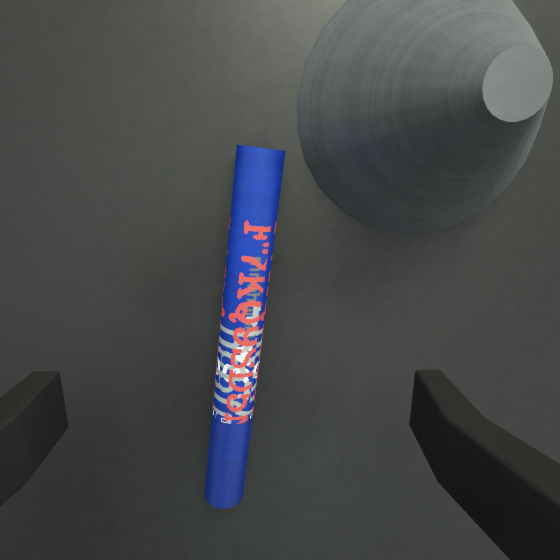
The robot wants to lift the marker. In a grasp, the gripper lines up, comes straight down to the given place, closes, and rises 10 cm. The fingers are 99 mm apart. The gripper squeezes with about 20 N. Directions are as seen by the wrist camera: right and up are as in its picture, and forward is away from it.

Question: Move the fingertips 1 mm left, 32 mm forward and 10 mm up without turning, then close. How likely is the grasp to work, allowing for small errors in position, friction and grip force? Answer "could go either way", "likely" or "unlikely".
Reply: unlikely

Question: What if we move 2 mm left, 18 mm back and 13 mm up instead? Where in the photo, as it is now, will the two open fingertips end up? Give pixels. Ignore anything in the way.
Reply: (16, 366) and (426, 365)

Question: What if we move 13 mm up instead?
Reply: (63, 353) and (412, 352)

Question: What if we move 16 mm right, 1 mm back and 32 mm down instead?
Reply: (121, 516) and (470, 513)
